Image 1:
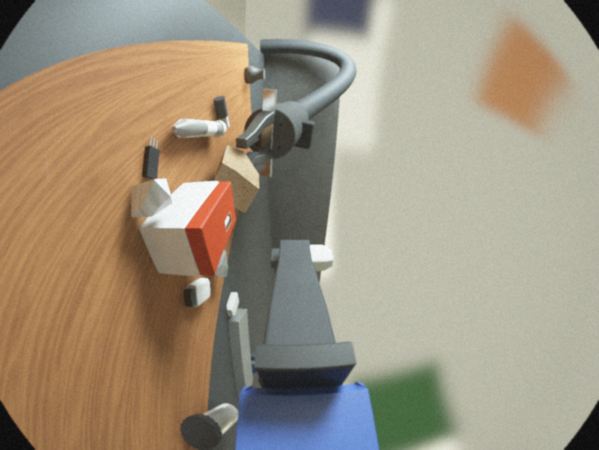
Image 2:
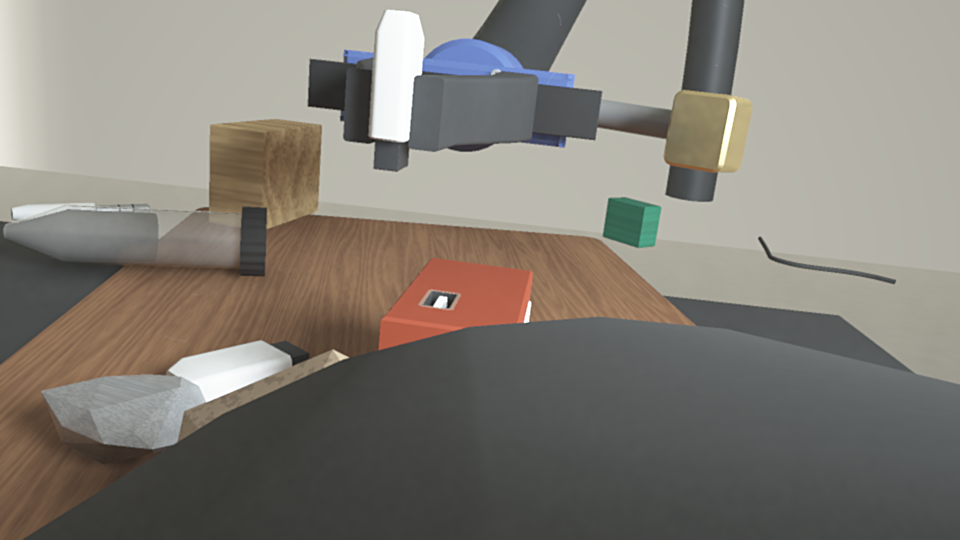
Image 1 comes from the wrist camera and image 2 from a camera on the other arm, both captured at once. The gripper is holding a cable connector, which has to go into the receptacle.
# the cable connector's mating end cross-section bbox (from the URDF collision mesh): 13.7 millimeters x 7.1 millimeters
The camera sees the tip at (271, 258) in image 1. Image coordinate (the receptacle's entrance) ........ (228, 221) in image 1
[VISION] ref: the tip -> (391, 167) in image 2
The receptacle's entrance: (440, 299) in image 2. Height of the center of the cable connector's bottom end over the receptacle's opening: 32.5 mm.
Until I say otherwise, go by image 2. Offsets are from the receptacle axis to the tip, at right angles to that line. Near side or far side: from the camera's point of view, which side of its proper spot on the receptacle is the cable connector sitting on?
Far side

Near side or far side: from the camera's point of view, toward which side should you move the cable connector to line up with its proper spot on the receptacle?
Near side

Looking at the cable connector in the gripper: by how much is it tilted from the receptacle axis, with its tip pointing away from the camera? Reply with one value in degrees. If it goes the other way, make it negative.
0
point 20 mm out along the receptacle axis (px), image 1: (254, 221)
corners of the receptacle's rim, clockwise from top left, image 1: (229, 212), (231, 220), (226, 230), (225, 221)
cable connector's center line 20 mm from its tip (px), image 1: (299, 258)
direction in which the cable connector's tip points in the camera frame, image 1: [-1.00, 0.00, -0.04]
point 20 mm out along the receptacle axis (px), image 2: (447, 229)
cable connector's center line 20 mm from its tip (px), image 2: (395, 97)
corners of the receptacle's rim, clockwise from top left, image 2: (431, 290), (457, 294), (449, 309), (421, 305)
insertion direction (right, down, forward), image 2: [-0.10, 0.96, 0.26]
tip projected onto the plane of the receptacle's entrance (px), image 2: (383, 274)
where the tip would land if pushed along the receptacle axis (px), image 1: (227, 257)
